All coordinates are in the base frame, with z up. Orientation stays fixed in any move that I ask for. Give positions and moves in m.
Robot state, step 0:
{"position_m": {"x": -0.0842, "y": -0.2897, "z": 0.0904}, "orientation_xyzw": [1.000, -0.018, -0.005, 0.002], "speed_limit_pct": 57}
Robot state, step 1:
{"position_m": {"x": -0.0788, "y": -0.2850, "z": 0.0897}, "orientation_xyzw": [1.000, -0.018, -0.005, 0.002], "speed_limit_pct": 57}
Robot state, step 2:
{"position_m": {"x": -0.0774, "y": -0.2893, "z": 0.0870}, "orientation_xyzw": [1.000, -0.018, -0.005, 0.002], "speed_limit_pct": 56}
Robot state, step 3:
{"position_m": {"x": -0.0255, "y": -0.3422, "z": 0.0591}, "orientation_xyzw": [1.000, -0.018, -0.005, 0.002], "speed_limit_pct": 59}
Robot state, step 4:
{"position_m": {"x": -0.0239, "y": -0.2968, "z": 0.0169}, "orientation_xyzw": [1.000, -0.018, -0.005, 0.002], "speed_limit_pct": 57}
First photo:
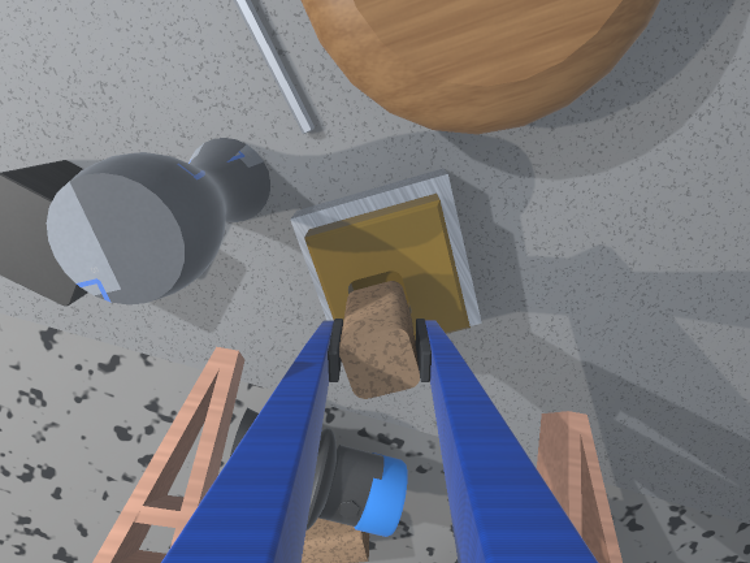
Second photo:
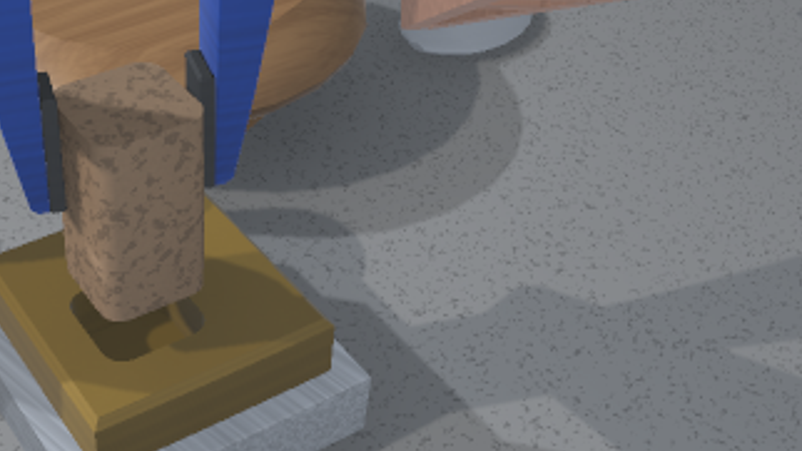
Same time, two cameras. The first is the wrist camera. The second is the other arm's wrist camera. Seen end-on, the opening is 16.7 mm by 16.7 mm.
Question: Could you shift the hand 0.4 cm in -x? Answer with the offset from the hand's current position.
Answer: {"x": -0.0040, "y": 0.0000, "z": 0.0000}

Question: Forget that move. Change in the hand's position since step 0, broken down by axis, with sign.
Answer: {"x": 0.0603, "y": -0.0071, "z": -0.0735}
